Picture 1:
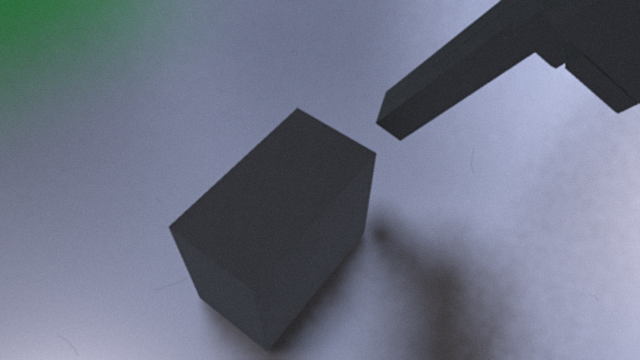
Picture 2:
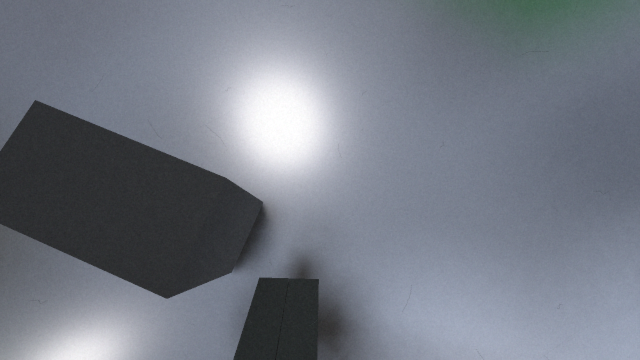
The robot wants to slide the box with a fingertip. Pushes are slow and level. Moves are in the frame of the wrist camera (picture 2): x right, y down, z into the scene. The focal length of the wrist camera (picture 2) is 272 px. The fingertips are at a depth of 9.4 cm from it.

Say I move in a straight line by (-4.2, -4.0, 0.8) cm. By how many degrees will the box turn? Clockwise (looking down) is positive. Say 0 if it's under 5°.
-22

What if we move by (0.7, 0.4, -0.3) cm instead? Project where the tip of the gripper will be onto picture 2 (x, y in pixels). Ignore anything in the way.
(309, 307)
